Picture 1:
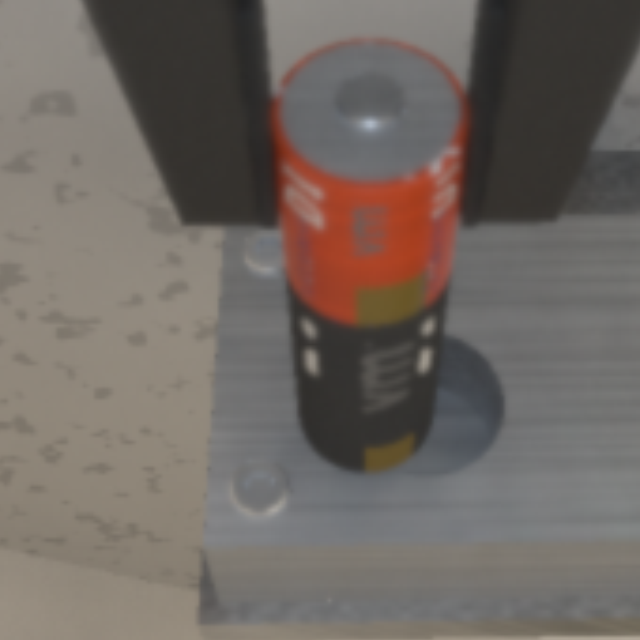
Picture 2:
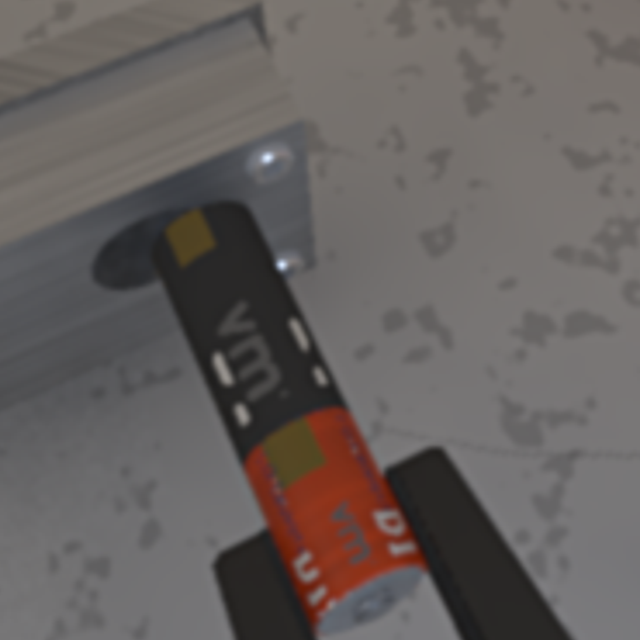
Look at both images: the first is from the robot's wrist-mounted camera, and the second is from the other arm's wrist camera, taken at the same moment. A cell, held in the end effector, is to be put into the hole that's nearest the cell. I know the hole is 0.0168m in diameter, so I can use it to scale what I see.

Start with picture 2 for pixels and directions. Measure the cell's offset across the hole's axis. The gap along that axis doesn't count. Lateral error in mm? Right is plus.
7 mm
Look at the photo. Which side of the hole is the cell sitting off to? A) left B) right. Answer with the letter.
B
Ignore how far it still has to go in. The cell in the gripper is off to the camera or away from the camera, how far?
To the camera, 1 mm.
